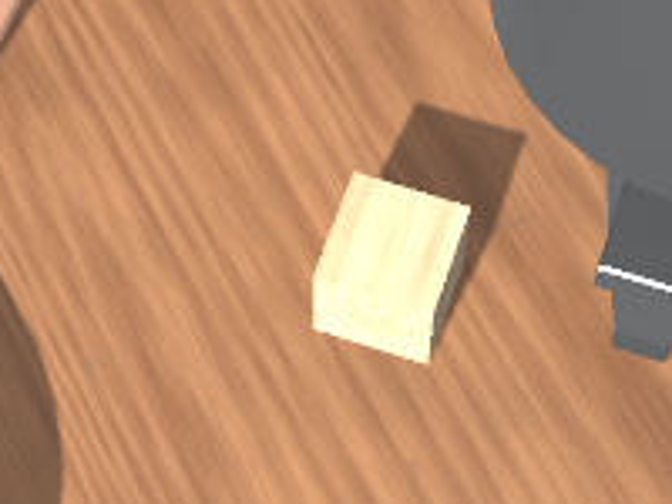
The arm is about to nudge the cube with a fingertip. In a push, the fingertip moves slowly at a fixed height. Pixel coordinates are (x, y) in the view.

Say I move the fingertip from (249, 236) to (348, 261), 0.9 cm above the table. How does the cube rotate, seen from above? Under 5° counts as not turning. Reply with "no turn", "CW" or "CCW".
no turn

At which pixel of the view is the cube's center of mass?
(391, 268)

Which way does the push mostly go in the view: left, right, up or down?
right
